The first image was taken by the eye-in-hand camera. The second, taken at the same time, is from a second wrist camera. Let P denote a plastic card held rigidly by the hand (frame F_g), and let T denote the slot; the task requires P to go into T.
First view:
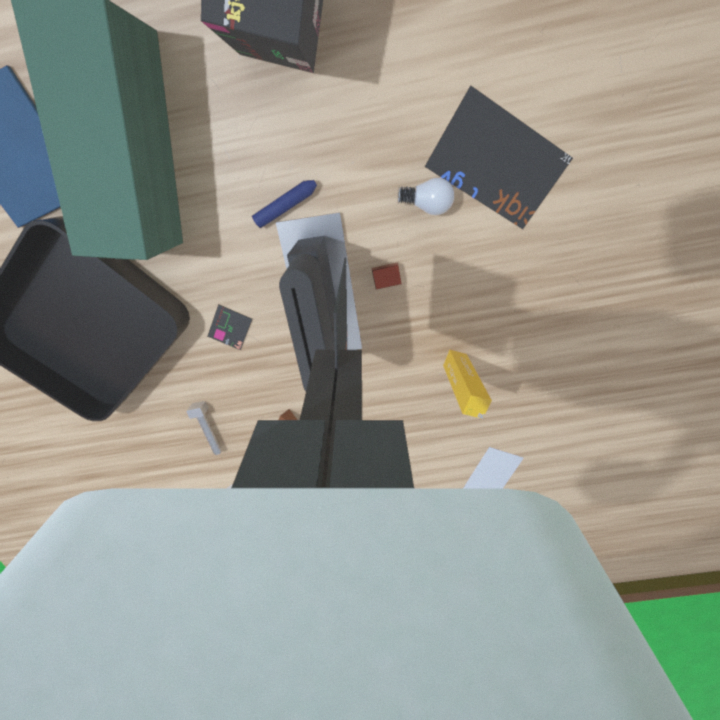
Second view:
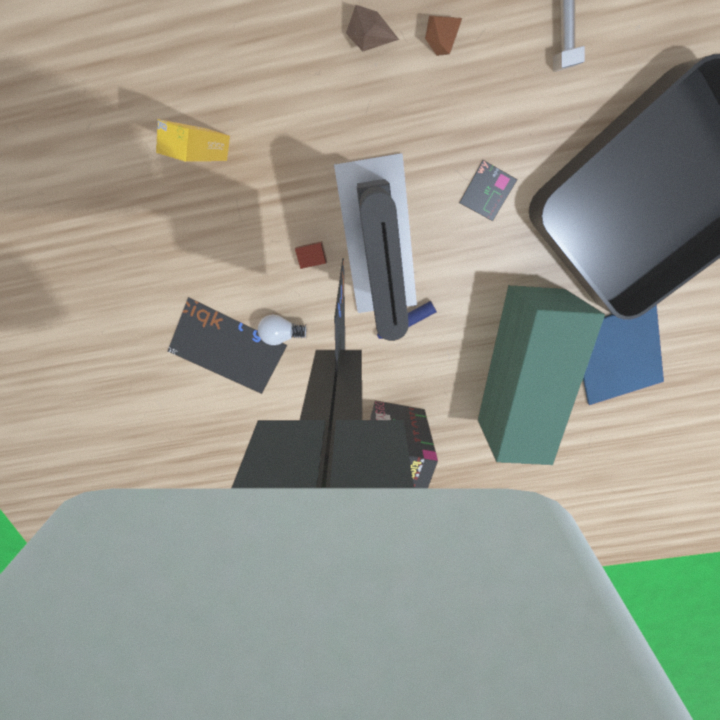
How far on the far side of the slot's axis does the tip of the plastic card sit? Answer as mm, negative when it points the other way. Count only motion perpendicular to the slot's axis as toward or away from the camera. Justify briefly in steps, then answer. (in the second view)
The second view: tip at (344, 308), slot at (389, 276)
The first view: tip at (346, 307), slot at (303, 335)
Let g be the gap along the axis, d the offset away from the second view's camera, and s the offset to the right in the second view
s ≈ -24.9 mm
In the second view it looks 9.9 mm out along the axis: 0.26 g + 0.94 d + 0.21 s = 9.9
In the first view it looks -21.4 mm out along the axis: 0.41 g - 0.84 d + 0.35 s = -21.4
Solving: g = 1.3 mm, d = 15.7 mm
=> 15.7
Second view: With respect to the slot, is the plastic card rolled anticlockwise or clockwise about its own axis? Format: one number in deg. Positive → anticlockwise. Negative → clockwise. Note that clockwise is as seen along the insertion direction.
-9
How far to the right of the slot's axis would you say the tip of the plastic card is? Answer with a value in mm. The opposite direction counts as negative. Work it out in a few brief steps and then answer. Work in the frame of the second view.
Tip at (344, 308), slot at (389, 276)
Gap along the axis ≈ 1.3 mm
Pushed straight in, it lands at (344, 307)
Its miss has a component of 46.7 px to the left
Scale that way ≈ 1.88 px/mm
Offset = 46.7 / 1.88 = 24.8 mm
=> -24.8
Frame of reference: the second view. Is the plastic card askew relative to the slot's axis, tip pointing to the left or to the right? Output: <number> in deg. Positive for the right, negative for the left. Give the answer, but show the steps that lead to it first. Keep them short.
Tip at (344, 308)
50 mm back along its center line: (340, 346)
If it were straight, that would be at (340, 346)
The difference has a component of 0.8 px to the right
At about 2.32 px/mm, that's 0.8 / 2.32 = 0.3 mm
Its back end leans asin(0.3 / 50) = 0° that way
=> 0
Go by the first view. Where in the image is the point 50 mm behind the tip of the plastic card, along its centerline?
(341, 344)
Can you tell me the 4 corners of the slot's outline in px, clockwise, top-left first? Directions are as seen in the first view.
(291, 289), (295, 288), (315, 377), (311, 378)
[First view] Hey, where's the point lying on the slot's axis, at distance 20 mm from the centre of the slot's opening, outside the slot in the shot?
(299, 350)
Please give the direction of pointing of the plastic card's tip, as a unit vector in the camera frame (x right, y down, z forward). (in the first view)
[0.01, -0.43, 0.90]
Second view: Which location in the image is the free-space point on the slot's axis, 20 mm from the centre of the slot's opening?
(392, 287)
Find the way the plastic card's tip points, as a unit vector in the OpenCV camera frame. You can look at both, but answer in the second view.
[-0.01, -0.45, 0.89]
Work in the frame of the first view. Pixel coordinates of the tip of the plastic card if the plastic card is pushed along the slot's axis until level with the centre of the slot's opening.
(346, 306)
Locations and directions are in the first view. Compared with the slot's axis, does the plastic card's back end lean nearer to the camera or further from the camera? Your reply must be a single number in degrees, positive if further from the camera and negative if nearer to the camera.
0
